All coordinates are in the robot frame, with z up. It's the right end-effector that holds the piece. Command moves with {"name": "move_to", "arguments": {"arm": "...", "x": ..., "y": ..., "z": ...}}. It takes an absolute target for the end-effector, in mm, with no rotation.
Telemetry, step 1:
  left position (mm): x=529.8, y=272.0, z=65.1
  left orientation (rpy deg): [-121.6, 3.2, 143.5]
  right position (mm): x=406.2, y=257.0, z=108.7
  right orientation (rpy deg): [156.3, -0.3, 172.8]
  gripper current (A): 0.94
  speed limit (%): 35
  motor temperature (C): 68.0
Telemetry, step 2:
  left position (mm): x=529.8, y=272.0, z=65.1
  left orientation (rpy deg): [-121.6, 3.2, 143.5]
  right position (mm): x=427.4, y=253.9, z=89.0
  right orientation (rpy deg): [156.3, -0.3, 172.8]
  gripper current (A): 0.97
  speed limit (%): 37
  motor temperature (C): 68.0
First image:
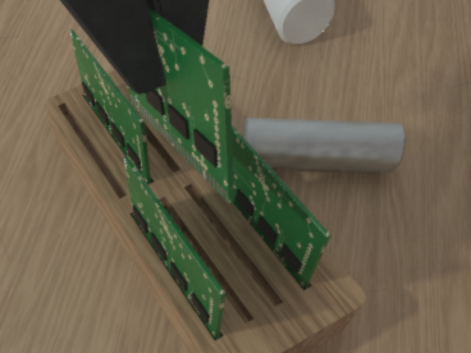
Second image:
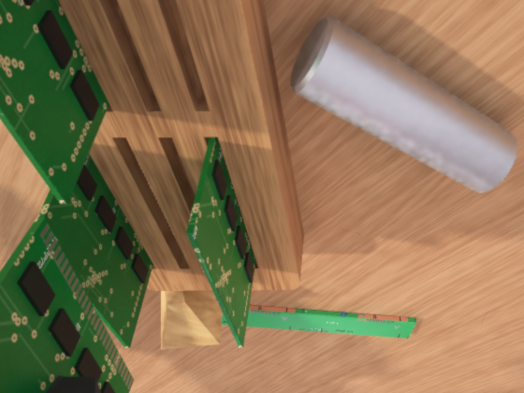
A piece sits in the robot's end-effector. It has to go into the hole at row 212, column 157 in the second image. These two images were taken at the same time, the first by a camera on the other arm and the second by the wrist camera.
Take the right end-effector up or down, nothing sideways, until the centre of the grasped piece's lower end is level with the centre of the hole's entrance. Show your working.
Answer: Now at x=427.4, y=253.9, z=89.0
Move by x=0.0, y=0.0, z=-43.5
x: 427.4 + 0.0 = 427.4
y: 253.9 + 0.0 = 253.9
z: 89.0 - 43.5 = 45.5
Answer: {"name": "move_to", "arguments": {"arm": "right", "x": 427.4, "y": 253.9, "z": 45.5}}
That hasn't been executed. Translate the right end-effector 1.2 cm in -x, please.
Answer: {"name": "move_to", "arguments": {"arm": "right", "x": 415.4, "y": 253.9, "z": 89.0}}
